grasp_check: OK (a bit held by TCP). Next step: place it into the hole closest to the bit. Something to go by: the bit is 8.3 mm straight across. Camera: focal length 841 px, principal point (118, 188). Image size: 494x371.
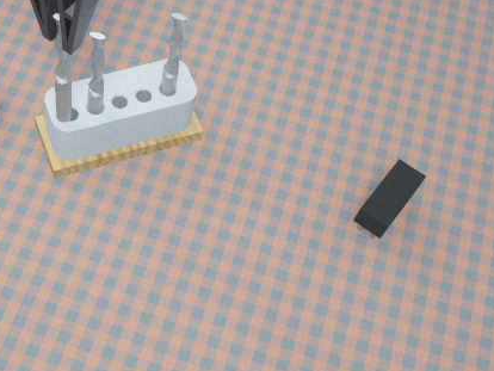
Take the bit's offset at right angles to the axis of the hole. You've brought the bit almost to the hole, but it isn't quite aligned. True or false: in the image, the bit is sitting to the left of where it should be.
True
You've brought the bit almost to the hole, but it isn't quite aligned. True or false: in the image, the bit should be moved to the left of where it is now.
False
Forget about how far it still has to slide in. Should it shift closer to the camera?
No
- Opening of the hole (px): (70, 113)
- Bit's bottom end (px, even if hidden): (64, 116)
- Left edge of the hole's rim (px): (62, 113)
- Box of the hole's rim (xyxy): [62, 107, 78, 119]
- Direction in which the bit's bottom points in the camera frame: [-0.04, 0.50, 0.87]
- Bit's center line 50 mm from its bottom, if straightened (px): (62, 56)
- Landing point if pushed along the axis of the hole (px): (64, 120)
